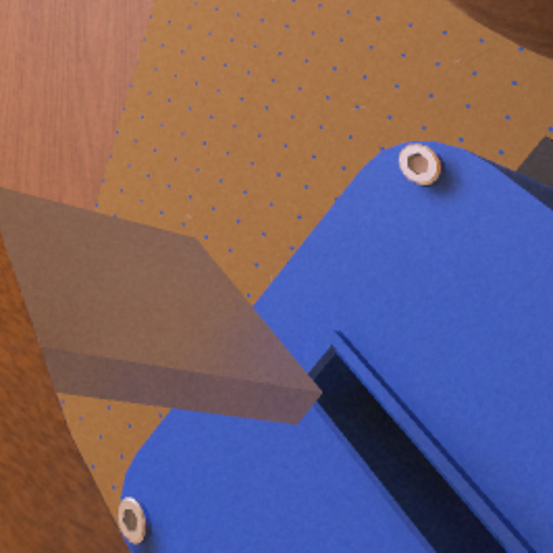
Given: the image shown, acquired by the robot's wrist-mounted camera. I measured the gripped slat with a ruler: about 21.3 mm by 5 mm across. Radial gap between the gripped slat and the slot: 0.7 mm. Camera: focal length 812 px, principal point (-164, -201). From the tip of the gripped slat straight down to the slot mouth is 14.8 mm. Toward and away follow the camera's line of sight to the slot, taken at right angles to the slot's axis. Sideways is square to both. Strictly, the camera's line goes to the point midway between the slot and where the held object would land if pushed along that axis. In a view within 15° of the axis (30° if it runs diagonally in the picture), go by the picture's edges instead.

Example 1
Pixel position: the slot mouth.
(395, 464)

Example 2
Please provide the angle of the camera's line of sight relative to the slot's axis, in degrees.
28

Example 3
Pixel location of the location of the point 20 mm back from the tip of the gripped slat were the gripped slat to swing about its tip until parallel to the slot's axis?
(134, 298)

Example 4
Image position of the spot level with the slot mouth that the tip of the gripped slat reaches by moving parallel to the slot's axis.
(313, 339)

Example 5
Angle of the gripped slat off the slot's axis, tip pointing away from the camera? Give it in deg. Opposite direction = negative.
-1

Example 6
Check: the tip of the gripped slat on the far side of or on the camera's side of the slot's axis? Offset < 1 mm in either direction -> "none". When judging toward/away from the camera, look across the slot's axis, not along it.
far side

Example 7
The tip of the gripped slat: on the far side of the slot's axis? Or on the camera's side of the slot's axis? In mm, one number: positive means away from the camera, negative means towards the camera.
8.1

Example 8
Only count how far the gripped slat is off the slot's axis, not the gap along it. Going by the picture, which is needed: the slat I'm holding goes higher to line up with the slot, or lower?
lower

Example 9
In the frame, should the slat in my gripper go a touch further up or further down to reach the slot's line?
down

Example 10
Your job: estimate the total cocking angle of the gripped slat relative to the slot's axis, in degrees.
1
